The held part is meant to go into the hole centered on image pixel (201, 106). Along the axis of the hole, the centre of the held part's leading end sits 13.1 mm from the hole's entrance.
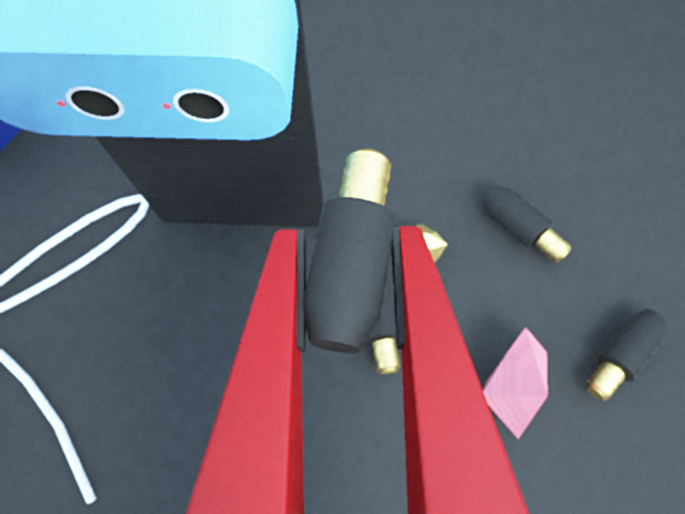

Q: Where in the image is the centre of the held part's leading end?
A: (369, 157)
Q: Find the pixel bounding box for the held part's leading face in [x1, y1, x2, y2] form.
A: [354, 149, 385, 165]
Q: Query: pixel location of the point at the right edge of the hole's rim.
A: (224, 108)
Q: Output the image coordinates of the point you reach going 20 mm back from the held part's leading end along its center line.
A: (354, 240)
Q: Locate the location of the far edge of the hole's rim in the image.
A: (203, 119)
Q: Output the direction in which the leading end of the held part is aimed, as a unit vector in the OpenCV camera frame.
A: [0.17, -0.92, 0.34]
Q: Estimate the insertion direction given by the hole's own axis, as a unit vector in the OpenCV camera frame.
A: [0.04, -0.94, 0.35]
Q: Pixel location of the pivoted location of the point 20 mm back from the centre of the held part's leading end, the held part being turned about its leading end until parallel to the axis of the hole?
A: (367, 241)
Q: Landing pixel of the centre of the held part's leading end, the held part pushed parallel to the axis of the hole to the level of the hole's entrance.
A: (371, 106)
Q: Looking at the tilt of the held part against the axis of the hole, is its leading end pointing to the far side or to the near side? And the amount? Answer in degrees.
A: 1 degree to the near side
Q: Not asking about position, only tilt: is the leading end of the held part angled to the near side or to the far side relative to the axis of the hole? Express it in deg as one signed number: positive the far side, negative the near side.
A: -1
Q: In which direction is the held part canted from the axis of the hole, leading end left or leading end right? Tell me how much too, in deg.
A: 8 degrees right
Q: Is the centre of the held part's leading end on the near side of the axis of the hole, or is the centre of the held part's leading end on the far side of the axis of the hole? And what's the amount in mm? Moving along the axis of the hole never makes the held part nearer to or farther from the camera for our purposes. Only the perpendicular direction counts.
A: 8 mm to the near side
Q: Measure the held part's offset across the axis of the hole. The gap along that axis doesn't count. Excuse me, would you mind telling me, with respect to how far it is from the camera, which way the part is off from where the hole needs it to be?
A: Too near the camera
